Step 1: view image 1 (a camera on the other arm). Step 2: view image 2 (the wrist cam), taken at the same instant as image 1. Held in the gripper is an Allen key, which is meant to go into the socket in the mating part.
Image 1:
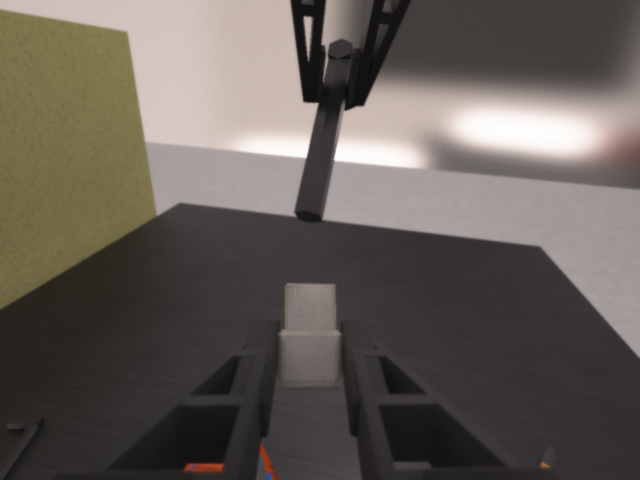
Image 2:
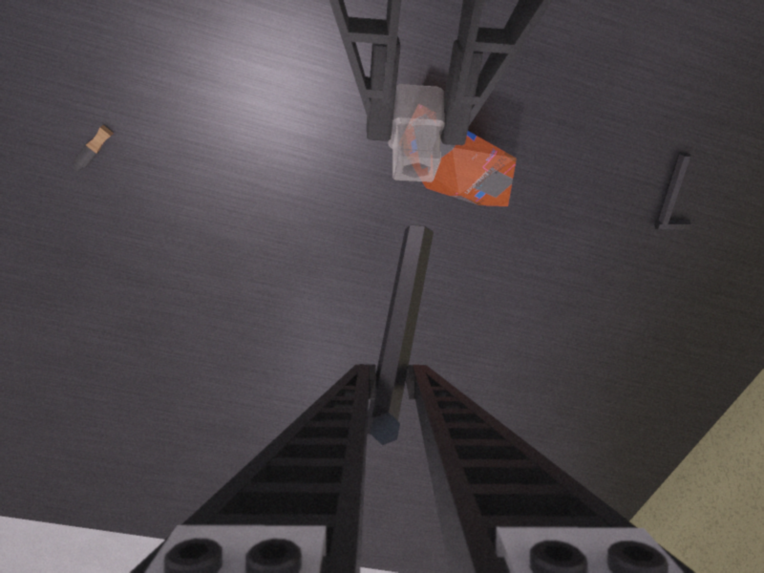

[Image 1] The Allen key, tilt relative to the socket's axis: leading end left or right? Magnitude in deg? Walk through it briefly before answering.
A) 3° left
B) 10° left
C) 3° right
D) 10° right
Leading end at (307, 218)
50 mm back along its center line: (336, 80)
If it were straight, that would be at (309, 68)
The difference has a component of 27.9 px right
At about 3.05 px/mm, that's 27.9 / 3.05 = 9.1 mm
Its back end leans asin(9.1 / 50) = 10° that way, so its leading end points left
Final answer: B

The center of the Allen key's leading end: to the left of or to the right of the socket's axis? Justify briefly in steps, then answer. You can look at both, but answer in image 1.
Leading end at (307, 218), socket at (310, 285)
Gap along the axis ≈ 19.5 mm
Pushed straight in, it lands at (307, 286)
Its miss has a component of 3.2 px left
Scale that way ≈ 3.61 px/mm
Offset = 3.2 / 3.61 = 0.9 mm
Final answer: Left

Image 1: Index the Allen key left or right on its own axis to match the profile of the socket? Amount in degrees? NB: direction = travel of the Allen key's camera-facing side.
12° right

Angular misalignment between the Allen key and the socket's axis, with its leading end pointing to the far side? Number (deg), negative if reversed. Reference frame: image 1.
-5

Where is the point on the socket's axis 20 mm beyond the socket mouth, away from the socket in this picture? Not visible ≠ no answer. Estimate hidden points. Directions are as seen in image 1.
(311, 216)

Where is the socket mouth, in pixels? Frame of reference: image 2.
(416, 170)

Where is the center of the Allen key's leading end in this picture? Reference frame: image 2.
(419, 229)

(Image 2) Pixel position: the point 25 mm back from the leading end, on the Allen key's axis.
(404, 308)

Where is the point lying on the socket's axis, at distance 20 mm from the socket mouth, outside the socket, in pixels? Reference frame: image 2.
(416, 229)

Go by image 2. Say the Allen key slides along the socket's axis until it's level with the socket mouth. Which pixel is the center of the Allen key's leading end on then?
(418, 171)

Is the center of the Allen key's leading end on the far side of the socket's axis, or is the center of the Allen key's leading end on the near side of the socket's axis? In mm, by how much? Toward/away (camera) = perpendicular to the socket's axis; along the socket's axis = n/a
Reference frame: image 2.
0.5 mm to the far side
